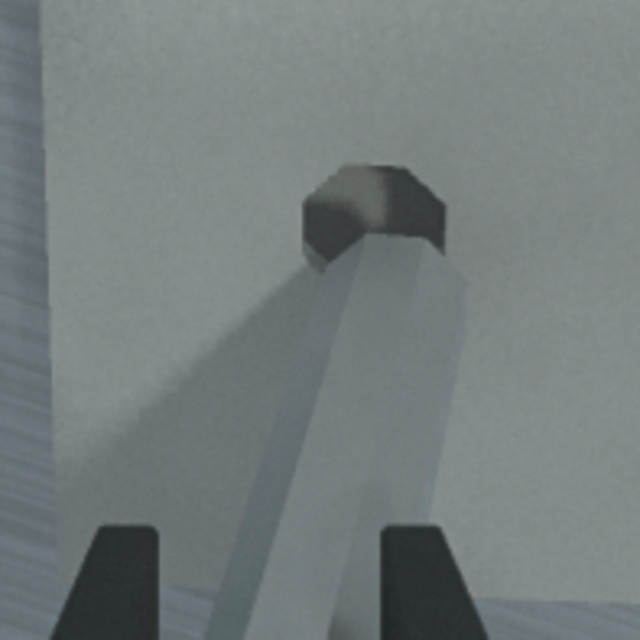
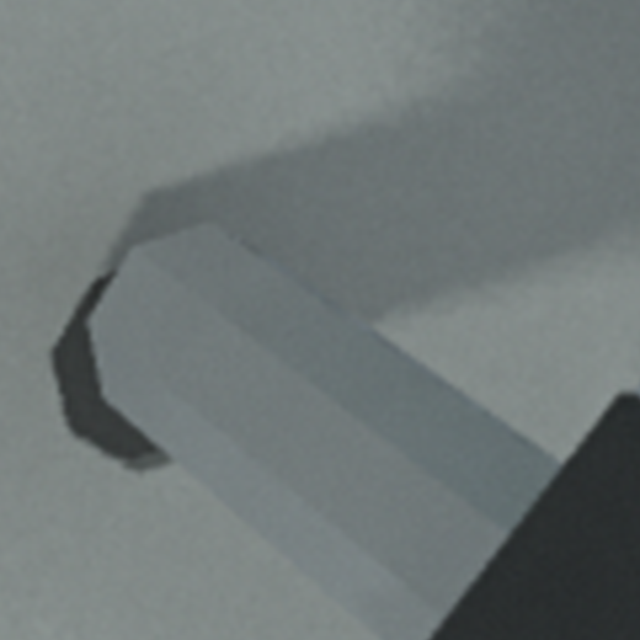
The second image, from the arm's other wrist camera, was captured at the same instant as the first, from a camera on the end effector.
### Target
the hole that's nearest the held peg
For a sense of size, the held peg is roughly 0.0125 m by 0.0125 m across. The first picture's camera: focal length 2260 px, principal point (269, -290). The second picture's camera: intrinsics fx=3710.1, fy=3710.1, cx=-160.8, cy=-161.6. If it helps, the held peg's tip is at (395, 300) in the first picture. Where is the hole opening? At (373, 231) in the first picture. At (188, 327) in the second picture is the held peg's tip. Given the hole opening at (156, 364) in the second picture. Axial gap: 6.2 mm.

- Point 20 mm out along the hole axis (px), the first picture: (371, 354)
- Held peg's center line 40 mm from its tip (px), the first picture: (322, 577)
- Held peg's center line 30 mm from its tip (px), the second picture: (417, 507)
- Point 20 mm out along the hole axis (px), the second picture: (267, 448)
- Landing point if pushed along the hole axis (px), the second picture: (156, 304)
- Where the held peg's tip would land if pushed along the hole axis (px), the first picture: (395, 263)

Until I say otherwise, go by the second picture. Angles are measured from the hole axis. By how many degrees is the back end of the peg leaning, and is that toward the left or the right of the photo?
5°, toward the right.

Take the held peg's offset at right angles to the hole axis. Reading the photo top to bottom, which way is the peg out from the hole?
Toward the top

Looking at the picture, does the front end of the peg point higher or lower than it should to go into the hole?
higher

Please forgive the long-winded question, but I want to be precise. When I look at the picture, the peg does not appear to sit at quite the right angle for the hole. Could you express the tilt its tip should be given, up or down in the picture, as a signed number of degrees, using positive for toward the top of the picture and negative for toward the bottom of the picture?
-6°

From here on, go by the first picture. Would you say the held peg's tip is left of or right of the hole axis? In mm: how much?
Right, 2.0 mm

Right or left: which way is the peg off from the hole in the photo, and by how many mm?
Right, 2.0 mm
